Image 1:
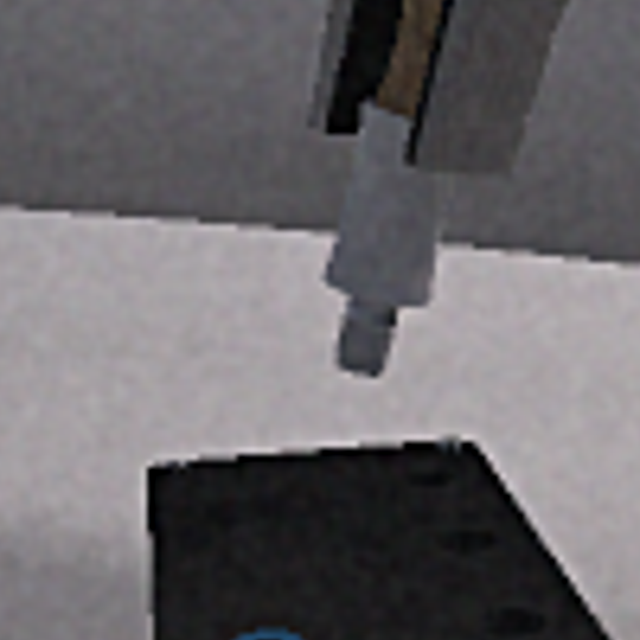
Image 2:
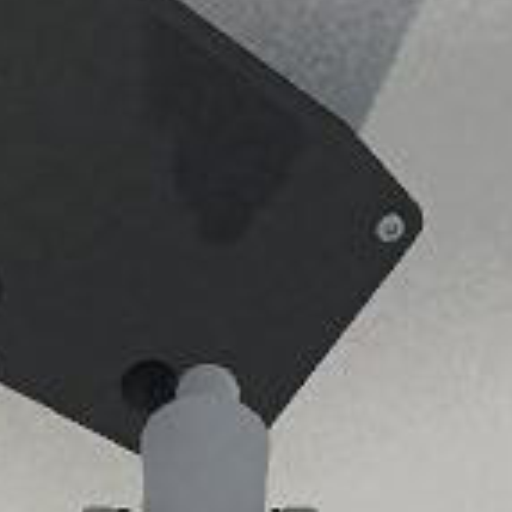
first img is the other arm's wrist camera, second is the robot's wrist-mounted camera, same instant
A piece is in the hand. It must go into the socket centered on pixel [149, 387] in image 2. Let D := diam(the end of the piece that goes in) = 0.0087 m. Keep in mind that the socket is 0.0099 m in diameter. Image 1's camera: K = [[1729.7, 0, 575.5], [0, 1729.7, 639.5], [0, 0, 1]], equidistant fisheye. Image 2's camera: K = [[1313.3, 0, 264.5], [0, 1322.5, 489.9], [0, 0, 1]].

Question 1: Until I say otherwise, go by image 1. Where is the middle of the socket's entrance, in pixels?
(430, 478)
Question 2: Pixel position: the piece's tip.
(359, 367)
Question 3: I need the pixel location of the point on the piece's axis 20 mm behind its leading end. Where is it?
(385, 253)
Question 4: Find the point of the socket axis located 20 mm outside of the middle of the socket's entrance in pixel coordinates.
(428, 365)
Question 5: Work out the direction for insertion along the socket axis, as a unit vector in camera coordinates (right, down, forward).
[0.00, 0.92, 0.39]
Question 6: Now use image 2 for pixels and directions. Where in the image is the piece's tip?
(207, 387)
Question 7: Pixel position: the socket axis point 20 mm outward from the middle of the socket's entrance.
(169, 449)
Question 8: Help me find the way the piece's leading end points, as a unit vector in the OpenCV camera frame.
[-0.01, -0.66, 0.75]
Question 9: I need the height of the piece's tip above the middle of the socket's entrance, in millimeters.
20.7
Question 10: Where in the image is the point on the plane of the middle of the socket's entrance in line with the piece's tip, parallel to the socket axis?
(183, 325)
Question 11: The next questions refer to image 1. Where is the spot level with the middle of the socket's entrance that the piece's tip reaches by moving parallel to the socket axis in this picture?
(363, 485)
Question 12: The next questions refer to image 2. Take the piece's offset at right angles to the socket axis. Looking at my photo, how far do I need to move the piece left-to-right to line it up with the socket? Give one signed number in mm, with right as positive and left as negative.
-8.5 mm
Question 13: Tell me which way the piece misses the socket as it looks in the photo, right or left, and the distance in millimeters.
Right, 8.5 millimeters
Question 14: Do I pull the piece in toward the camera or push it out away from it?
Push it out away from the camera, 8.4 mm.
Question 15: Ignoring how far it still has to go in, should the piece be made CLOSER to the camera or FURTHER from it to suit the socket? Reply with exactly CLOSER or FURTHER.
FURTHER
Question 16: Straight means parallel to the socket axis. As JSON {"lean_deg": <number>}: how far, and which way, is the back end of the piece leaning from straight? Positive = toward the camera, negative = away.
{"lean_deg": -5}
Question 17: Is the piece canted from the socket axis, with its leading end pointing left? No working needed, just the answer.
no
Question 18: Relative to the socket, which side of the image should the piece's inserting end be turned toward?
Left
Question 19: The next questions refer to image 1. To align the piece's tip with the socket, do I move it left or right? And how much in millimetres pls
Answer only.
11.5 mm right
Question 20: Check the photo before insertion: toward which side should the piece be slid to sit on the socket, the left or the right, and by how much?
The right, 11.5 mm
